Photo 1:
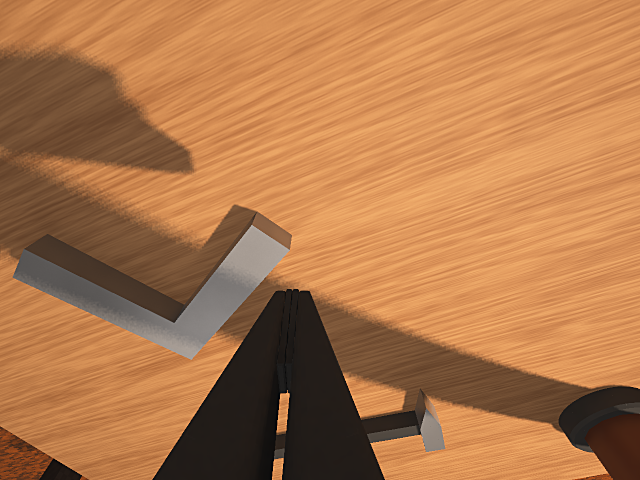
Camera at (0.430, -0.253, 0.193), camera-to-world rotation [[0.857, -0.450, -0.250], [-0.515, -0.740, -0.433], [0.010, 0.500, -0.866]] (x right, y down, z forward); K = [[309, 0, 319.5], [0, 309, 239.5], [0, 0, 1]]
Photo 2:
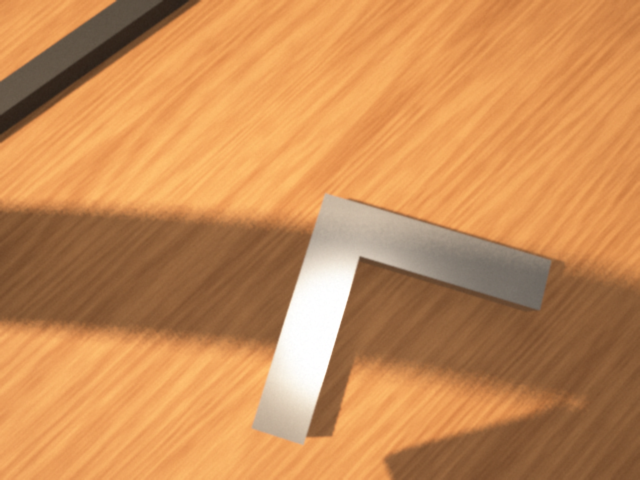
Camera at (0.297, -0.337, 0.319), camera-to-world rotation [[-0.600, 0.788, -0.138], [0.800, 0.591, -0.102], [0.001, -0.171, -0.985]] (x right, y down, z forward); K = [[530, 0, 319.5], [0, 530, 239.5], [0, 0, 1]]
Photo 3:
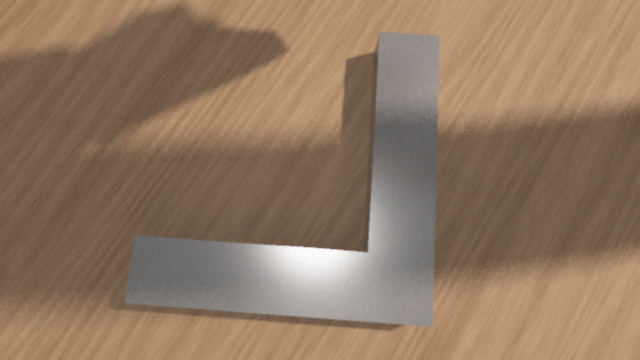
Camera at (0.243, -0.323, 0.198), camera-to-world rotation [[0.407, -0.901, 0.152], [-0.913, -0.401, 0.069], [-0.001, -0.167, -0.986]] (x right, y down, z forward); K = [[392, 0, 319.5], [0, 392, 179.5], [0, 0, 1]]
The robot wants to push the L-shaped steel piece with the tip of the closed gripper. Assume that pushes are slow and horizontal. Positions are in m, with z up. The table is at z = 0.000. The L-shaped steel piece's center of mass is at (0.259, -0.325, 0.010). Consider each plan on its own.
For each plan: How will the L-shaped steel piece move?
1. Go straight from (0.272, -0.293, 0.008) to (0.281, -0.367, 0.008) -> It slides, and turns clockwise by about 20° (seen from above).
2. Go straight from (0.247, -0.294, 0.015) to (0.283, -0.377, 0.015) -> It slides along with almost no turn.
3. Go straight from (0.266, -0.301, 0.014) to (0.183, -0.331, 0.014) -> It slides, and turns counterclockwise by about 25° (seen from above).
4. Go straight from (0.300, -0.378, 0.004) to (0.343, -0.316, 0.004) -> It slides, and turns counterclockwise by about 20° (seen from above).
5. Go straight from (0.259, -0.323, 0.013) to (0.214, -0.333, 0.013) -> It slides along with almost no turn.
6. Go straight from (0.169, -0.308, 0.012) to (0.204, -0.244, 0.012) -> It slides, and turns clockwise by about 15° (seen from above).
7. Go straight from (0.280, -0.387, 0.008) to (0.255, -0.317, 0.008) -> It slides along with almost no turn.
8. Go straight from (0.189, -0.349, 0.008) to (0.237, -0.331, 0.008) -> It slides along with almost no turn.
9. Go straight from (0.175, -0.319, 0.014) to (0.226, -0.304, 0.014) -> It slides, and turns clockwise by about 10° (seen from above).
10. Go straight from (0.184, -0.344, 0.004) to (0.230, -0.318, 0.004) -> It slides, and turns clockwise by about 10° (seen from above).
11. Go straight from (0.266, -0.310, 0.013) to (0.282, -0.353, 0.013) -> It slides, and turns clockwise by about 10° (seen from above).
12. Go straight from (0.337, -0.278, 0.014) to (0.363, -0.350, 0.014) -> It slides, and turns clockwise by about 25° (seen from above).
